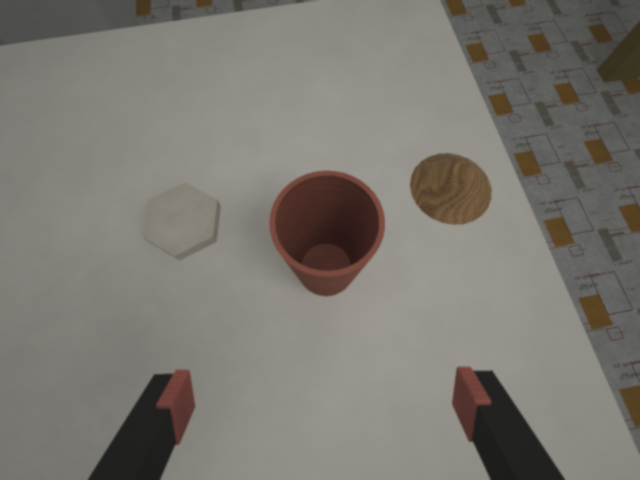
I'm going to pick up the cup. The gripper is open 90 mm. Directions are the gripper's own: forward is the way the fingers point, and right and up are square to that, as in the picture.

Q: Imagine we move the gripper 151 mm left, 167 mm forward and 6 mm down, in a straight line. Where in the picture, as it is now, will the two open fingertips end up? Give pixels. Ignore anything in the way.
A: (69, 245) and (184, 244)

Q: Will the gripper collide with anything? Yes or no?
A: No

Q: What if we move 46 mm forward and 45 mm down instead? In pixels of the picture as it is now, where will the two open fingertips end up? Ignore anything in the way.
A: (234, 396) and (412, 394)

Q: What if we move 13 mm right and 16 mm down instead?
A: (234, 423) and (484, 420)

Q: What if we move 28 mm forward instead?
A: (215, 339) and (430, 336)

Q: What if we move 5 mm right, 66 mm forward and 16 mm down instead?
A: (246, 325) and (416, 323)

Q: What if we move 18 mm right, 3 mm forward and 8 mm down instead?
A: (249, 400) and (499, 397)

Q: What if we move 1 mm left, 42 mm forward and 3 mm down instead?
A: (222, 327) and (419, 325)

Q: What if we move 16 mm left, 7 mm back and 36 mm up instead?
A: (114, 306) and (419, 303)
